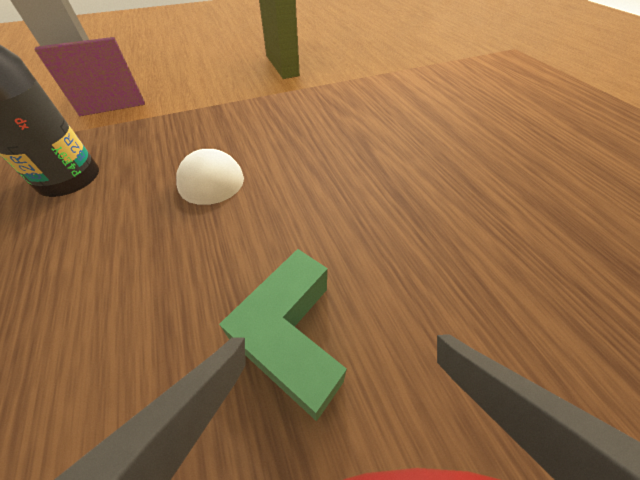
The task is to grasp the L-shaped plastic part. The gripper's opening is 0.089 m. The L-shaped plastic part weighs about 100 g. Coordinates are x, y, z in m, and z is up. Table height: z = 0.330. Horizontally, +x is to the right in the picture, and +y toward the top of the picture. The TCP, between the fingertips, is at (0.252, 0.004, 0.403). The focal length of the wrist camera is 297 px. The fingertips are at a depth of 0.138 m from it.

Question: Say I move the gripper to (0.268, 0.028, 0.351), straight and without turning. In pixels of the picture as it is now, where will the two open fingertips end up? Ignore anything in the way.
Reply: (292, 340) and (429, 338)

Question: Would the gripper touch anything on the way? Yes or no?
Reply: Yes
